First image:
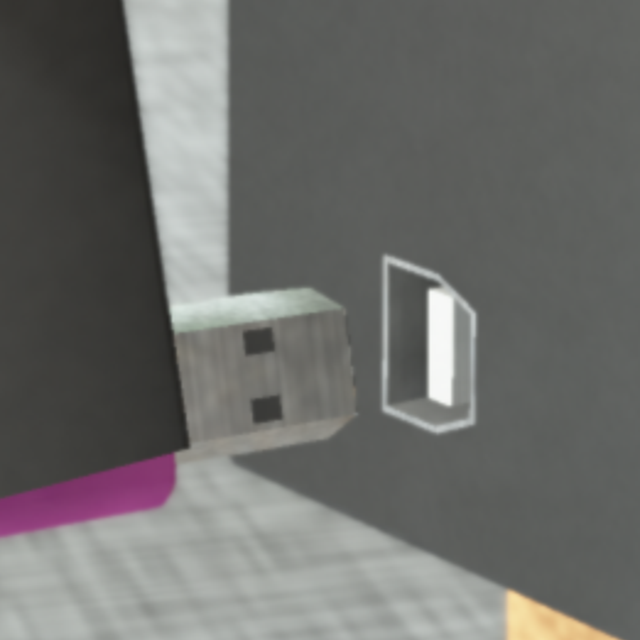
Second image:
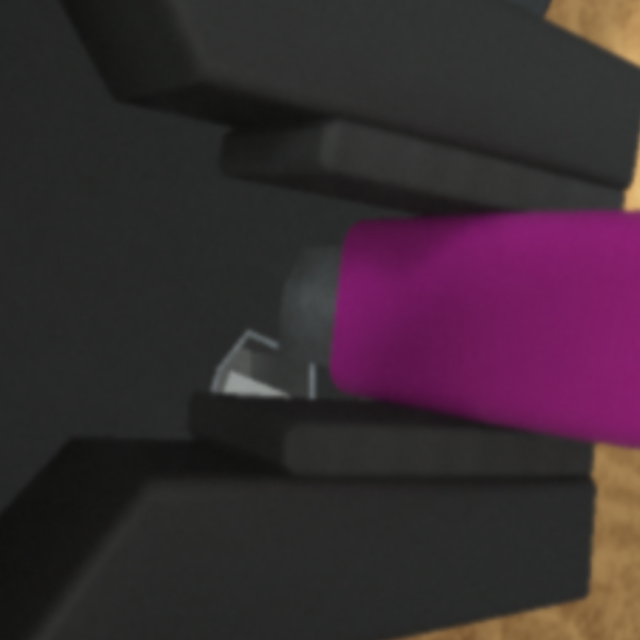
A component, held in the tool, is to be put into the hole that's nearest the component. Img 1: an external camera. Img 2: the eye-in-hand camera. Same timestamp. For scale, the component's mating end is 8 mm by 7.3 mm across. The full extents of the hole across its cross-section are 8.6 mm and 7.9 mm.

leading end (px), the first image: (315, 362)
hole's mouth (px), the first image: (429, 350)
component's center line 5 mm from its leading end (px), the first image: (235, 375)
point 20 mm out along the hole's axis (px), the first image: (122, 416)
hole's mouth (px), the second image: (263, 399)
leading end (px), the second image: (330, 306)
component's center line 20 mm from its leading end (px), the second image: (480, 319)
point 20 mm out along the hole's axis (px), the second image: (388, 432)
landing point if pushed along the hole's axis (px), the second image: (259, 298)
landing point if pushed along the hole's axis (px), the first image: (503, 323)

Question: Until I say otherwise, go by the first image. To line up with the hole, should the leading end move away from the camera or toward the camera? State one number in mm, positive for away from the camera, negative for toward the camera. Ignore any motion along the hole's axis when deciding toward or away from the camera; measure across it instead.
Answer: 7.5

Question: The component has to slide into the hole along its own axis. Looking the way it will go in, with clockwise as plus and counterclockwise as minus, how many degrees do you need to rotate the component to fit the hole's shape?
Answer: +16°

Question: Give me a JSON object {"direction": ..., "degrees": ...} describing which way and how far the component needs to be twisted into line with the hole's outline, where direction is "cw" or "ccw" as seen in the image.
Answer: {"direction": "cw", "degrees": 16}

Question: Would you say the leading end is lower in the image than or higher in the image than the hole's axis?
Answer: higher

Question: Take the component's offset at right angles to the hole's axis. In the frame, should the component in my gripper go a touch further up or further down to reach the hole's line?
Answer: down
